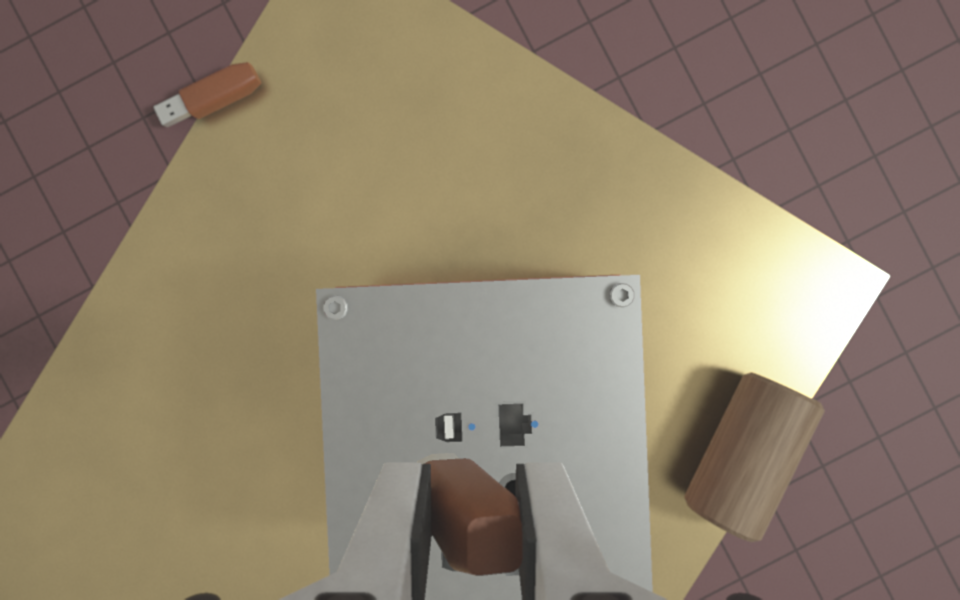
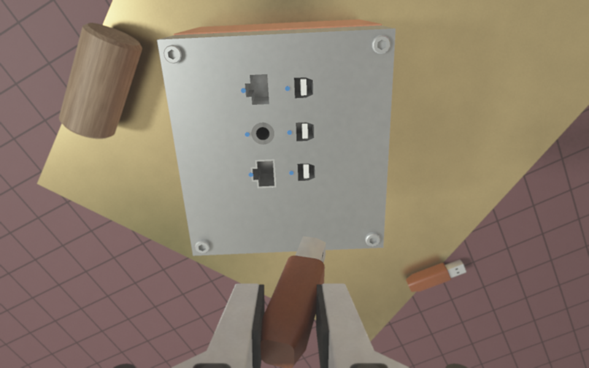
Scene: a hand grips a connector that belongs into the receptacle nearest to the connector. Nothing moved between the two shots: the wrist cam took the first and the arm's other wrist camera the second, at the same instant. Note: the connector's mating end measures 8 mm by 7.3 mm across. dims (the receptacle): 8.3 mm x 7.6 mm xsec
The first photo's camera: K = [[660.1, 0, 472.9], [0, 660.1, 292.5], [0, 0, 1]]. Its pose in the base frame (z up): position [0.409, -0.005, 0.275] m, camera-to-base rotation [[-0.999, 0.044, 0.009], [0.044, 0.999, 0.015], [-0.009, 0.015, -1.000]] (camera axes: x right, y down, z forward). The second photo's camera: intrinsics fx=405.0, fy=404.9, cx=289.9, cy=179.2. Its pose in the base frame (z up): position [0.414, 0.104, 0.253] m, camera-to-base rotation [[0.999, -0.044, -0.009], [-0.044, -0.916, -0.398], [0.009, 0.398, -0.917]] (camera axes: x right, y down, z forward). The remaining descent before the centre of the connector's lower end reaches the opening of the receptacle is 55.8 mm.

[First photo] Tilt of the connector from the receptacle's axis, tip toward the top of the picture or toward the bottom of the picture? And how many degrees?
Down, 3°

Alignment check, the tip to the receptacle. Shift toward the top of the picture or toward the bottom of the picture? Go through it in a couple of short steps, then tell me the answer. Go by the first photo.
Tip at (435, 473), receptacle at (448, 427)
Gap along the axis ≈ 55.8 mm
Pushed straight in, it lands at (448, 416)
Its miss has a component of 10.7 px toward the top of the picture
Scale that way ≈ 3.5 px/mm
Offset = 10.7 / 3.5 = 3.1 mm
Answer: Down
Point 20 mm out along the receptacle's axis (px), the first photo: (445, 444)
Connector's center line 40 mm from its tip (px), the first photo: (490, 539)
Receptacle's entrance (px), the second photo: (306, 172)
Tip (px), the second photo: (314, 247)
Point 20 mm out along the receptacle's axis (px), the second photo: (308, 191)
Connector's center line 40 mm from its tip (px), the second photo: (279, 346)
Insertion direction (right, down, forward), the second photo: [-0.01, -0.40, 0.92]
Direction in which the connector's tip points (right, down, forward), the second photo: [0.25, -0.43, 0.87]
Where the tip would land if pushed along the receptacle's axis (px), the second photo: (306, 178)

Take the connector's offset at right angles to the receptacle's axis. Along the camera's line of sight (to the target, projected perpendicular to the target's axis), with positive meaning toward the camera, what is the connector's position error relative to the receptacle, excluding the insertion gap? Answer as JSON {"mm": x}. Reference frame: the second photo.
{"mm": -3.0}
